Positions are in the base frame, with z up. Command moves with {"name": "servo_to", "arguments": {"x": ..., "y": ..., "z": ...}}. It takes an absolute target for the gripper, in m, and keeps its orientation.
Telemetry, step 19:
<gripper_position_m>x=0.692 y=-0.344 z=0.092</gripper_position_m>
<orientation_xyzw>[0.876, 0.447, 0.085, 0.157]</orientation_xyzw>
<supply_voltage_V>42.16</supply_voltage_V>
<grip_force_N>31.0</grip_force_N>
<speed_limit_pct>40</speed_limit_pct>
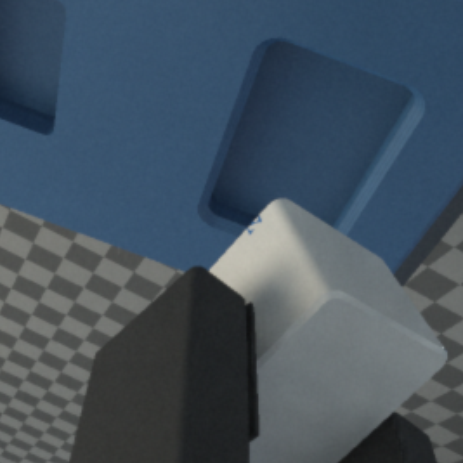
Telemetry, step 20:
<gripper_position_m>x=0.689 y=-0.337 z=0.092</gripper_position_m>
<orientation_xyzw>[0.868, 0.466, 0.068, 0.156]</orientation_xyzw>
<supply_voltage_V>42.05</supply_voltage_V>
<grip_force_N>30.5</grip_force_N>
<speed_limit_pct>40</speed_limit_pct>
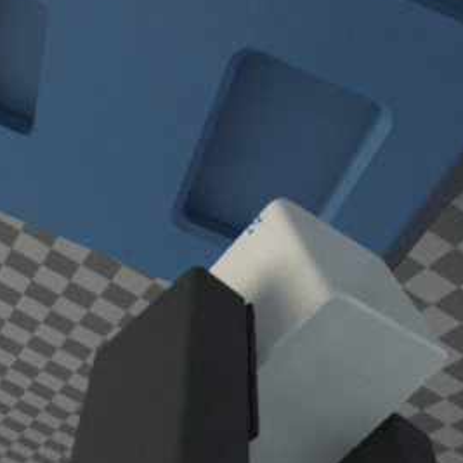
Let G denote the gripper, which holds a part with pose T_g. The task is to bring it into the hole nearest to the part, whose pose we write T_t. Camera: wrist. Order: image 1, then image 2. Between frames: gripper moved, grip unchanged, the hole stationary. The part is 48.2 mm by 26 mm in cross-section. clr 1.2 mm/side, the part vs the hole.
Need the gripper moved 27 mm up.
{"name": "servo_to", "arguments": {"x": 0.689, "y": -0.337, "z": 0.119}}

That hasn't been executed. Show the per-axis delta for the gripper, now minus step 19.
x=-0.003 y=0.007 z=0.000
